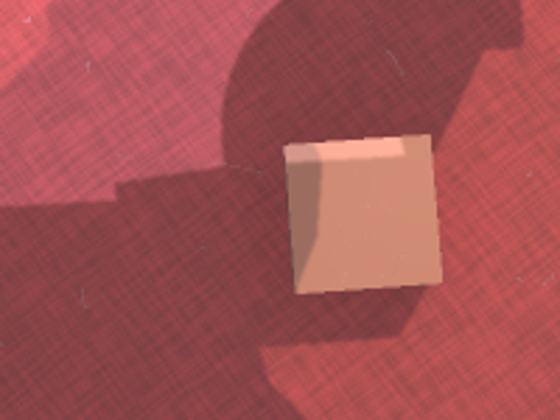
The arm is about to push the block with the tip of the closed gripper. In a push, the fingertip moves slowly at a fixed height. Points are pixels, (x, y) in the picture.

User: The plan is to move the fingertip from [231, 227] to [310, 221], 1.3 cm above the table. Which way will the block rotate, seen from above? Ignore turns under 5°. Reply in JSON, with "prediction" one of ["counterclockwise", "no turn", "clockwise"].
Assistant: {"prediction": "no turn"}
